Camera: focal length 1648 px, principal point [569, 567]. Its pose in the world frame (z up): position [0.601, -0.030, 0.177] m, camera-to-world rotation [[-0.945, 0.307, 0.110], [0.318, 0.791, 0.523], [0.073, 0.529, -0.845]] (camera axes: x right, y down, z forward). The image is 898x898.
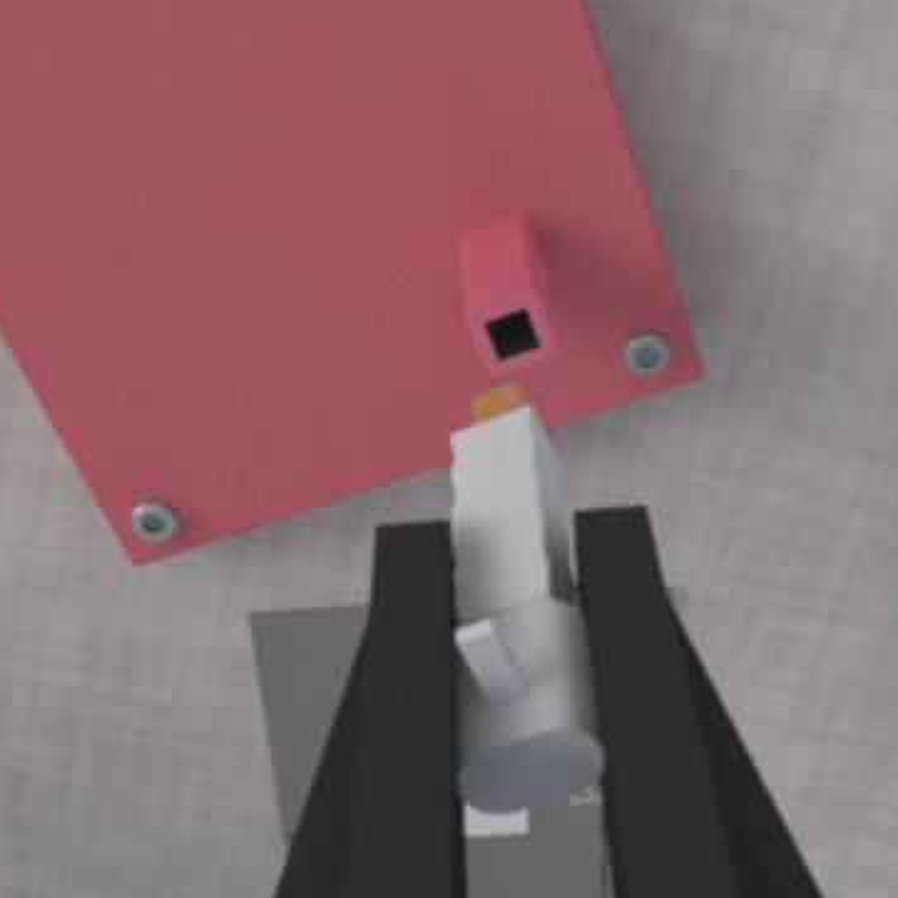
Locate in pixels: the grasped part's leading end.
[503, 407]

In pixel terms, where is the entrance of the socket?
[512, 335]

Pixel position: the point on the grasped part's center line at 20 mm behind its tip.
[513, 546]

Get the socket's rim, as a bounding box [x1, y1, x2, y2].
[483, 307, 541, 361]

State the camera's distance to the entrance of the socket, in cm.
16.0 cm

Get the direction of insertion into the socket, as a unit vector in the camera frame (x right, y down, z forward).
[-0.07, -0.53, 0.85]

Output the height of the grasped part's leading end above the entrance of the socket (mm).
25.9 mm

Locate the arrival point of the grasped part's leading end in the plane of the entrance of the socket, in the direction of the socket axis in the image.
[492, 284]

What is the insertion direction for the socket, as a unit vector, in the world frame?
[0.00, 0.00, -1.00]

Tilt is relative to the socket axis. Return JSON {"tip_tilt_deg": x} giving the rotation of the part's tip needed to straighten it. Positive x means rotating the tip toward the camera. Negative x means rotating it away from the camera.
{"tip_tilt_deg": -3}

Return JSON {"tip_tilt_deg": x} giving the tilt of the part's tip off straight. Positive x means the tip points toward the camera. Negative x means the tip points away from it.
{"tip_tilt_deg": 3}

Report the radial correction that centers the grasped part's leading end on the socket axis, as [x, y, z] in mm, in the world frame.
[0.0, 5.5, 0.0]

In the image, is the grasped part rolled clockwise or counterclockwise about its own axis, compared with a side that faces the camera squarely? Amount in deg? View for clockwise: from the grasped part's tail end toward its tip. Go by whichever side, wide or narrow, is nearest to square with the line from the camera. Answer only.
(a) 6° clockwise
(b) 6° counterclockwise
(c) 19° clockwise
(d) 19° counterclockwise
d

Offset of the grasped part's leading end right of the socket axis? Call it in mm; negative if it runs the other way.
-1.4

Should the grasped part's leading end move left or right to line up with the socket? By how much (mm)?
right, 1.4 mm

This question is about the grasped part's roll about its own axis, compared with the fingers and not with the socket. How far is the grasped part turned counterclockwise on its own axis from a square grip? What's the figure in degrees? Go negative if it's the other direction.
19

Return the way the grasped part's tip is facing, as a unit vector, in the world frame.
[-0.02, -0.04, -1.00]

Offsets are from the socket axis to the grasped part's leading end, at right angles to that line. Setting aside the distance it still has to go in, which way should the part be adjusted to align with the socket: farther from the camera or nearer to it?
Farther

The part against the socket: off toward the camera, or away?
toward the camera

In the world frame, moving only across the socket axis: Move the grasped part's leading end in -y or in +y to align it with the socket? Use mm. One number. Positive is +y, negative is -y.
5.5
